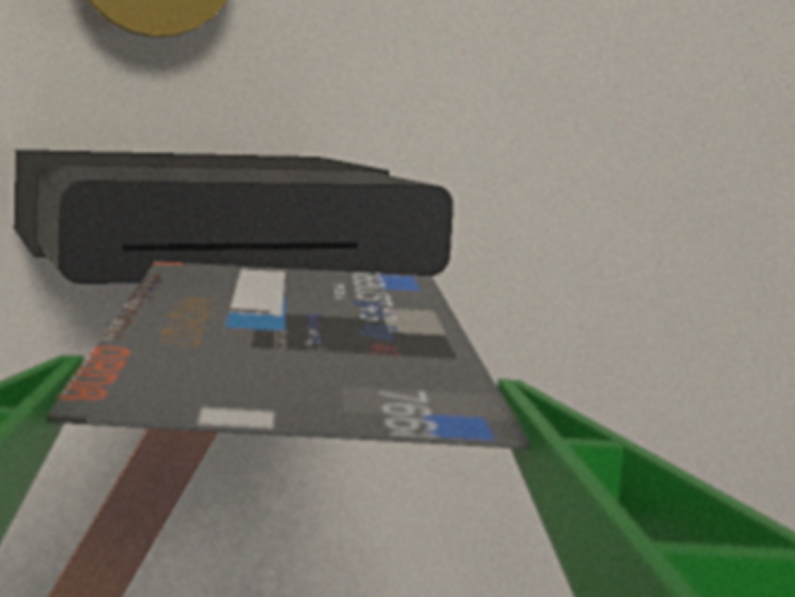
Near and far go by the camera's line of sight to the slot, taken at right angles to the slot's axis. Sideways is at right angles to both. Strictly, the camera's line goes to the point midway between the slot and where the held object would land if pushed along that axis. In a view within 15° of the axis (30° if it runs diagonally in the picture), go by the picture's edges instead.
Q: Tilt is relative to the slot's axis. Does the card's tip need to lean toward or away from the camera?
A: It needs to lean toward the camera.

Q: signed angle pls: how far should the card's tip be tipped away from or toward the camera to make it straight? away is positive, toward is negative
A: -18°

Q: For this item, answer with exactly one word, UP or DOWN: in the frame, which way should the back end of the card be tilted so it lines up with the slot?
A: UP

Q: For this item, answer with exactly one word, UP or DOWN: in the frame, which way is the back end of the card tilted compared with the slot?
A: DOWN
